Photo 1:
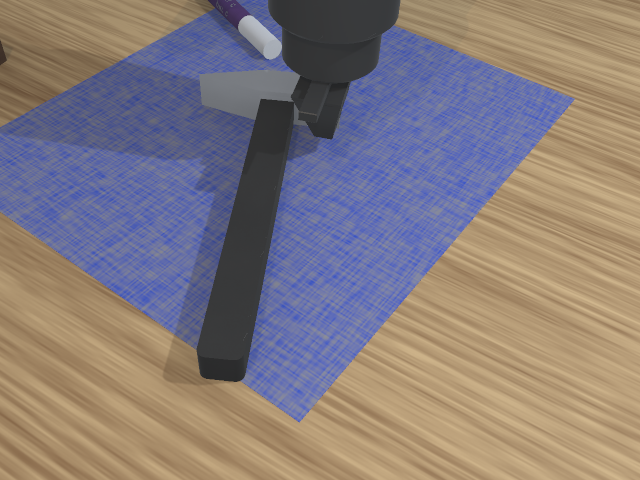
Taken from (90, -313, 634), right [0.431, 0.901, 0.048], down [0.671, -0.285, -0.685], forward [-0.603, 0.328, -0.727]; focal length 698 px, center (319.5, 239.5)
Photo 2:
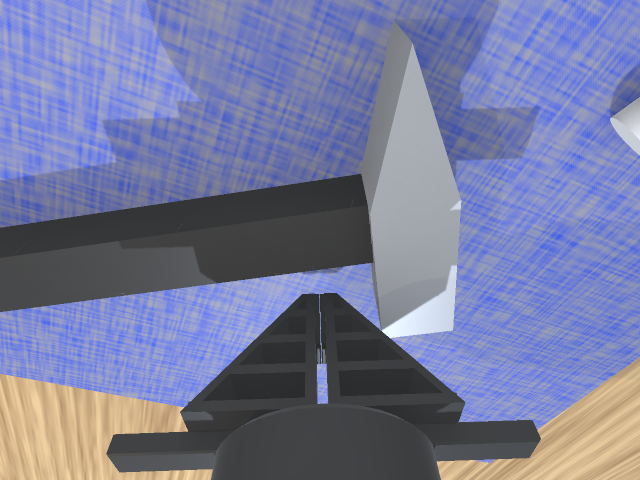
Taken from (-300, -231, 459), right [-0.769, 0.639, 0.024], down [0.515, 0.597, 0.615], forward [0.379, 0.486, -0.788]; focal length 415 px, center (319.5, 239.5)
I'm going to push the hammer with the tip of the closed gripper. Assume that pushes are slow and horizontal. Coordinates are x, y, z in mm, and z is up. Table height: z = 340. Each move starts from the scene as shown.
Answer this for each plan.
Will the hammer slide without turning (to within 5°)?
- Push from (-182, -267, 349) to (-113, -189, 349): No.
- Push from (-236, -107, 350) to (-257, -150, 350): Yes.
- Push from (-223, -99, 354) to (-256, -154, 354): Yes.
